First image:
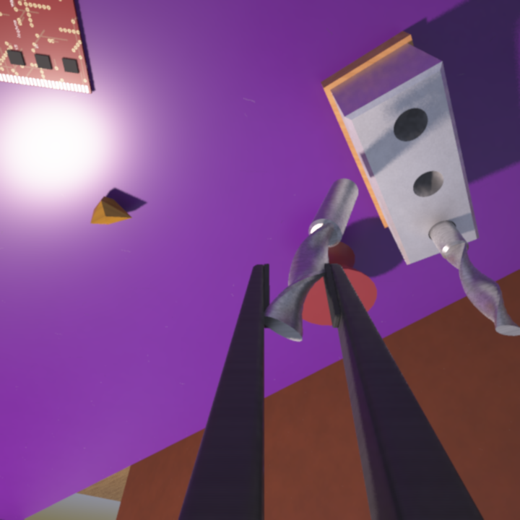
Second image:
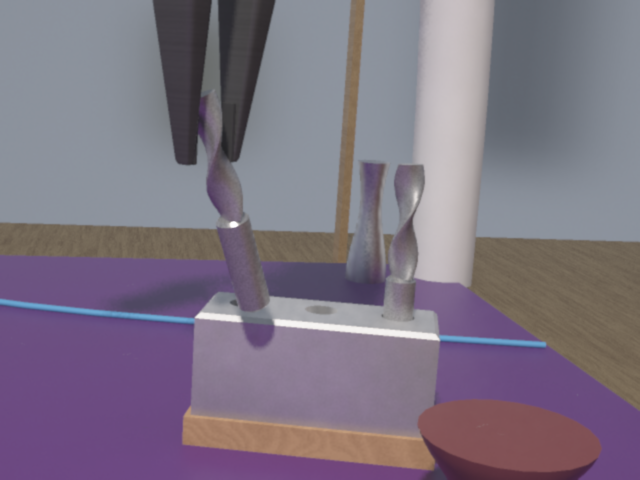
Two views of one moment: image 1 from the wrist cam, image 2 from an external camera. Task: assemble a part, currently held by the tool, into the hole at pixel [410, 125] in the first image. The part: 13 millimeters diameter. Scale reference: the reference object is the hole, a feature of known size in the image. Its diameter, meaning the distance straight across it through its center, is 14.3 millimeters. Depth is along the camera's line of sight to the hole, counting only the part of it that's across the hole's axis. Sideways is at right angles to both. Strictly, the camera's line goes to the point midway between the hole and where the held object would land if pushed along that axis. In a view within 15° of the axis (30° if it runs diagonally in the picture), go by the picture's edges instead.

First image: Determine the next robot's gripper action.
Swing the part's tail end 16 deg right and 16 deg away from the camera, pivoting on its leading end. Move the part 36.8 mm right and 5.0 mm toward the camera. Then guide it straight in.
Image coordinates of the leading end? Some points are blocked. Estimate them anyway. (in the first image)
(344, 190)
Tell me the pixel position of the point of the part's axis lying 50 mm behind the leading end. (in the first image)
(317, 250)
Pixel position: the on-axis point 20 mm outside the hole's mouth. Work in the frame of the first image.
(427, 143)
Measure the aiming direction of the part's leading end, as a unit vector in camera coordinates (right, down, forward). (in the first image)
[0.38, -0.59, 0.71]
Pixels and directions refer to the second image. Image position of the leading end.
(254, 305)
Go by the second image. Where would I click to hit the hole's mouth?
(246, 303)
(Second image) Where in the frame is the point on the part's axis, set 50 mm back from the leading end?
(225, 192)
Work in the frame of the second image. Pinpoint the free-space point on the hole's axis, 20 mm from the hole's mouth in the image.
(248, 258)
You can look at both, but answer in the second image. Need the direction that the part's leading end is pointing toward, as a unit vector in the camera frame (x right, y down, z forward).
[0.19, 0.87, 0.45]
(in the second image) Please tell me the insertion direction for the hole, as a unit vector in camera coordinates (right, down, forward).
[-0.07, 0.98, 0.19]
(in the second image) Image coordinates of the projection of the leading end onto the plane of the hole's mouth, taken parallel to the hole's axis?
(253, 327)
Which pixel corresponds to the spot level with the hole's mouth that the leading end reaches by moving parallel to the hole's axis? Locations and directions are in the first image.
(341, 181)
